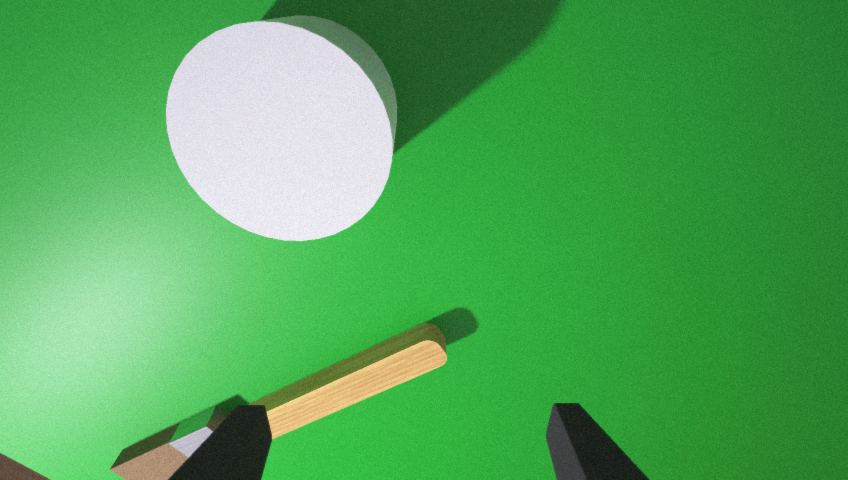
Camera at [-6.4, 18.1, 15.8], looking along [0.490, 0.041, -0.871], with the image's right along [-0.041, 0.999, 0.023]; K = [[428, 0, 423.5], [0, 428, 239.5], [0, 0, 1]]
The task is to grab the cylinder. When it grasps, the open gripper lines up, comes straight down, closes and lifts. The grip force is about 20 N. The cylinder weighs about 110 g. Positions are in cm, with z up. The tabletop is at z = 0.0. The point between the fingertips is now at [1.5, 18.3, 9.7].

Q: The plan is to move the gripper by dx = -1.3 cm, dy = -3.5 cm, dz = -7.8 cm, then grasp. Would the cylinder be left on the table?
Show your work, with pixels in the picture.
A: Open fingertips: [226, 204] and [397, 205]
Their height above the table: 1.9 cm
Way in: clear.
The fingers overlap it by 2.3 cm from their tips.
They meet a corner or a slope.
That's too steep for friction to hold.
Answer: Yes

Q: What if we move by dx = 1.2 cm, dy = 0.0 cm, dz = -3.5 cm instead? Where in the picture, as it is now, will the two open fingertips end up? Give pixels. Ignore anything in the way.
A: [308, 348] and [509, 348]
